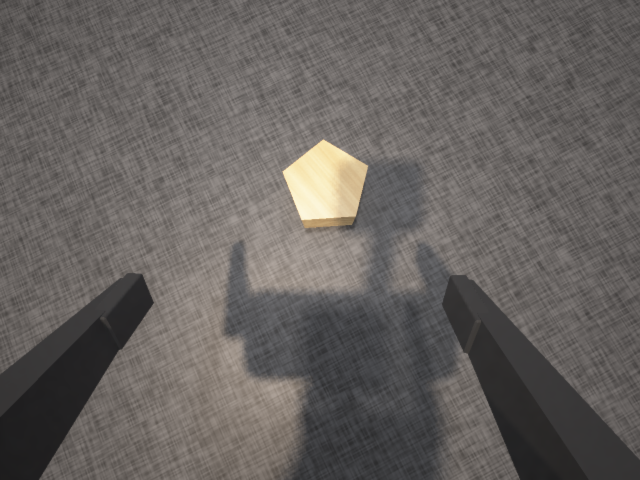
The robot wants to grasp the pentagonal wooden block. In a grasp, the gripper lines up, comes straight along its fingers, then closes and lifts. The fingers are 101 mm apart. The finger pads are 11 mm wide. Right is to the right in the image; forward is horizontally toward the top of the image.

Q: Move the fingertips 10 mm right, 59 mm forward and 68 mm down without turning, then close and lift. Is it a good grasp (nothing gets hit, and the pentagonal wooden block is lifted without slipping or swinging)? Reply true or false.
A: true

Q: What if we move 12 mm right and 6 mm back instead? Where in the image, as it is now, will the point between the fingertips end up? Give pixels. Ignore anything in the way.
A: (332, 305)

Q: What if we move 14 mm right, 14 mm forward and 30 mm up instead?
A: (342, 234)

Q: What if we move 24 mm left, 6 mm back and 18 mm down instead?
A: (239, 303)

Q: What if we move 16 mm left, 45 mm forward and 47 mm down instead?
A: (274, 199)

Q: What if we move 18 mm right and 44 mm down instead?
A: (341, 287)

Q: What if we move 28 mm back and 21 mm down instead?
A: (300, 358)

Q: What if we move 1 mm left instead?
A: (294, 289)
